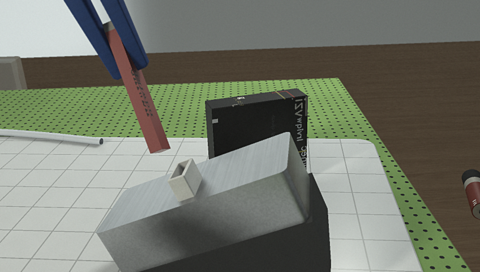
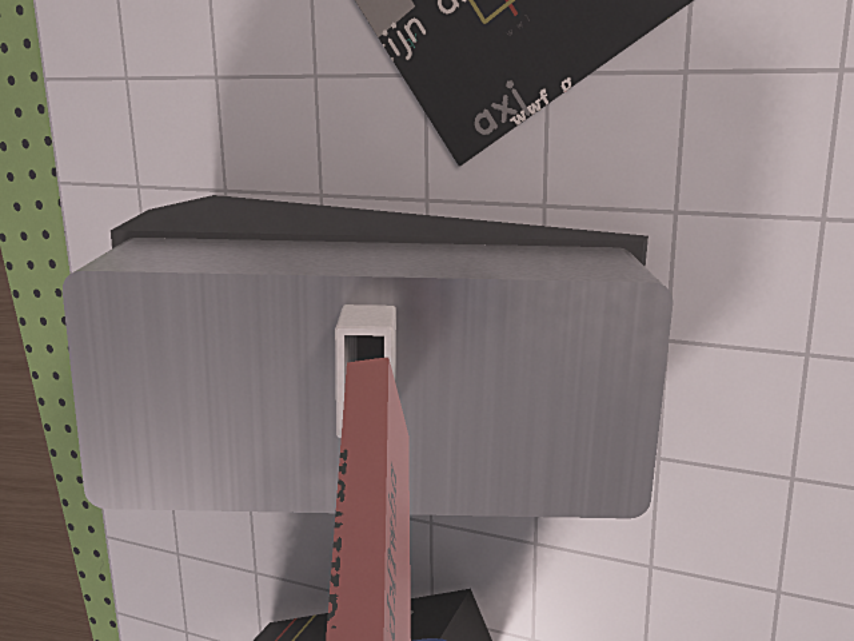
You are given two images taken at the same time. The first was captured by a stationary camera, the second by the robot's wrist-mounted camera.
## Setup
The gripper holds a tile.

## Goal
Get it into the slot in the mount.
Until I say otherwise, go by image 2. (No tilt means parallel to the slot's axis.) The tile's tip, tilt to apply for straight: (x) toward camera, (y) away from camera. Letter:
y
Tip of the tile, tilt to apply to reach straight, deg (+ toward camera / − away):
-21.4°
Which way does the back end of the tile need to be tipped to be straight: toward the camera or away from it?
The back end needs to be tipped toward the camera.
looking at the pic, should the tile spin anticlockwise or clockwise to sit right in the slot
clockwise
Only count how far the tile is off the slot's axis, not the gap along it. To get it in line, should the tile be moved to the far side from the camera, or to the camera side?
To the far side from the camera, 3.5 mm.
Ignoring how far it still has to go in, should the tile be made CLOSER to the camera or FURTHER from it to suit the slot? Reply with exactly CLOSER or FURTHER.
FURTHER
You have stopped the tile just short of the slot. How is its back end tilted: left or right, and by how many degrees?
Right, 4.9°
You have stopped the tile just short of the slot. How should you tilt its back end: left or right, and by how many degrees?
Left, 4.9°
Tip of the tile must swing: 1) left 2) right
2
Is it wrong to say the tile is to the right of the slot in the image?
No
